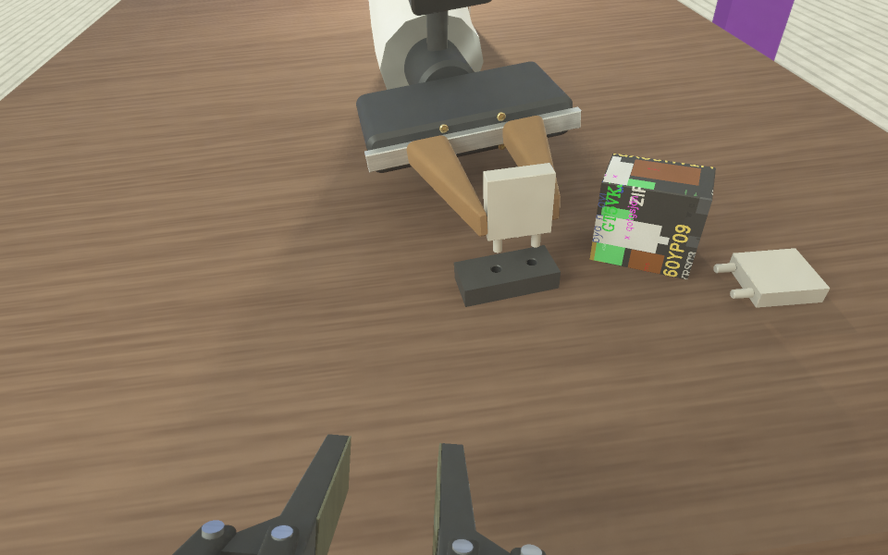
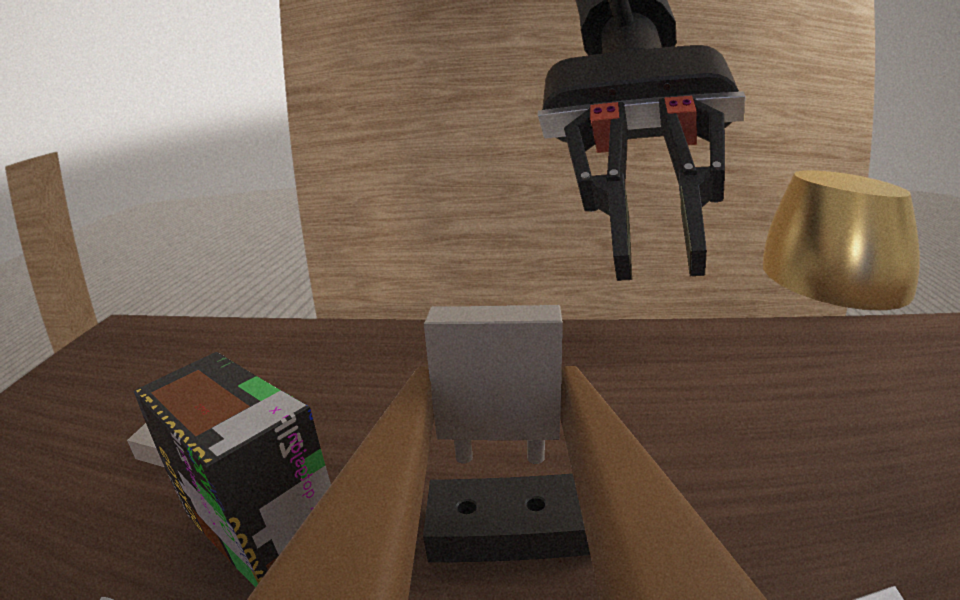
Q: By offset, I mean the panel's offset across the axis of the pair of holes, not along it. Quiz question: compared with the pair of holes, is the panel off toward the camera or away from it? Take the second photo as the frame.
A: Away from it
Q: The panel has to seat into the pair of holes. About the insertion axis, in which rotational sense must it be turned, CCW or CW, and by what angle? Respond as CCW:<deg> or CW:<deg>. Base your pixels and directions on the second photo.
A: CCW:4
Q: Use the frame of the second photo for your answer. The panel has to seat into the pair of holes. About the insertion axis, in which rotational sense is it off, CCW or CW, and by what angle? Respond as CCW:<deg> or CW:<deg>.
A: CW:4
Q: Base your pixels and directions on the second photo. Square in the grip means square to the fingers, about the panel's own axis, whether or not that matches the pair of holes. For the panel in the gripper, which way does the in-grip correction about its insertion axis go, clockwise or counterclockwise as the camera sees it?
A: counterclockwise
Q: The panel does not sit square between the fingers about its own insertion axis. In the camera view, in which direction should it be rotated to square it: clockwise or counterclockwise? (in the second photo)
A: Counterclockwise
